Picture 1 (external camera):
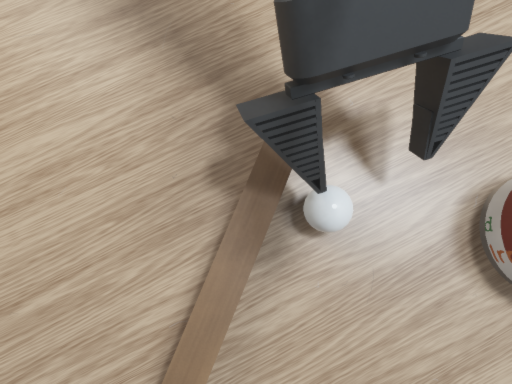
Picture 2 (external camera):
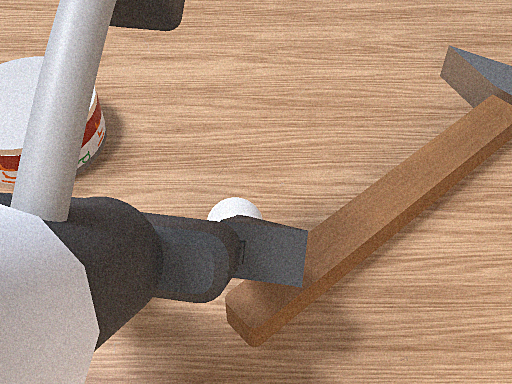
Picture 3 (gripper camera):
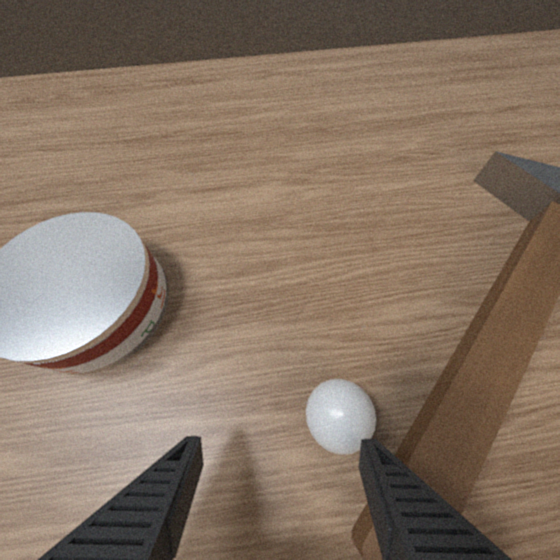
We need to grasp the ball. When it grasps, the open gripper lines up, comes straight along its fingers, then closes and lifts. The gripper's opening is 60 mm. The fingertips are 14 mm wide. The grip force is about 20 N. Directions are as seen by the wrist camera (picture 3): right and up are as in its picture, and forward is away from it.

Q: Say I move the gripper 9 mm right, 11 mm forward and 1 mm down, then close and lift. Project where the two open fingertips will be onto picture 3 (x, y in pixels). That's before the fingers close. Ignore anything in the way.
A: (230, 438) and (373, 440)

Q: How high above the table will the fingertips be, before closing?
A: 23 mm

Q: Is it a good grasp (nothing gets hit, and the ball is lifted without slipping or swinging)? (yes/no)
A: no

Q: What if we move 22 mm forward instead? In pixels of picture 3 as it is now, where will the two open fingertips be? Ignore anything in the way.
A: (215, 422) and (346, 424)
